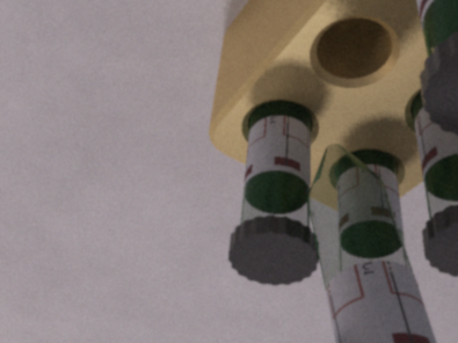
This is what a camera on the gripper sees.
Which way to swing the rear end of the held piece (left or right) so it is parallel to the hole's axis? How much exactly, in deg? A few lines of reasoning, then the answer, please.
Tip at [333, 150]
50 mm back along its center line: [381, 328]
If it were straight, that would be at [338, 335]
The difference has a component of 42.4 px right
At about 5.55 px/mm, that's 42.4 / 5.55 = 7.6 mm
Its rear end leans asin(7.6 / 50) = 9° that way, so its tip points left
So: 9° left
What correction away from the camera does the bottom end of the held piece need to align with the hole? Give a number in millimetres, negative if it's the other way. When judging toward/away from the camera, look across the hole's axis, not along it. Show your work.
Tip at [333, 150], hole at [354, 53]
Gap along the axis ≈ 22.9 mm
Pushed straight in, it lands at [332, 89]
Its miss has a component of 33.9 px away from the camera
Scale that way ≈ 3.13 px/mm
Offset = 33.9 / 3.13 = 10.8 mm
So: -10.8
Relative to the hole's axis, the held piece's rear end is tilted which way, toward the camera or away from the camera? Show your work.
If it were straight, the held piece would be seen about 44° from end-on
It's seen about 43° from end-on
Its rear end leans 44 - 43 = 1° toward the camera, so its tip points away from the camera
So: toward
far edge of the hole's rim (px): [354, 82]
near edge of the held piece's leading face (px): [333, 144]
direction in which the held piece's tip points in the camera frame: [0.00, -0.71, 0.71]
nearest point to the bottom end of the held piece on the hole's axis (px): [358, 114]
